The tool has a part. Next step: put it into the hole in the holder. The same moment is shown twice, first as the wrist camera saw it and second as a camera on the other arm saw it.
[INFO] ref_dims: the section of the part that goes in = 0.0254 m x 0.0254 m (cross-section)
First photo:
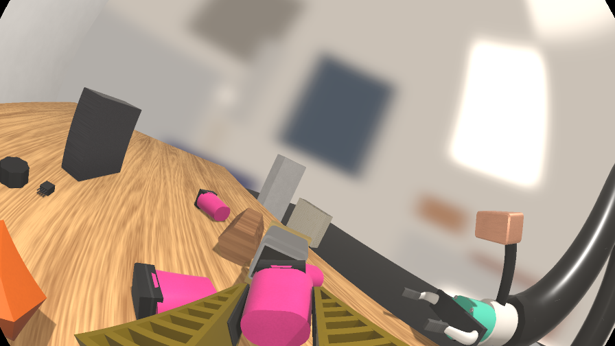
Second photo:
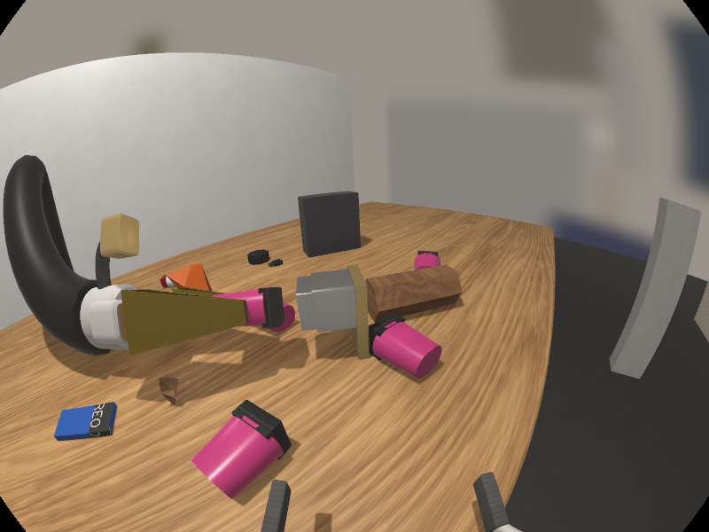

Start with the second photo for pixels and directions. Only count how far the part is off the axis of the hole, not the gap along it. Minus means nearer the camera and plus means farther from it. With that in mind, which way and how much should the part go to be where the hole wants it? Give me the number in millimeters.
+6.3 mm
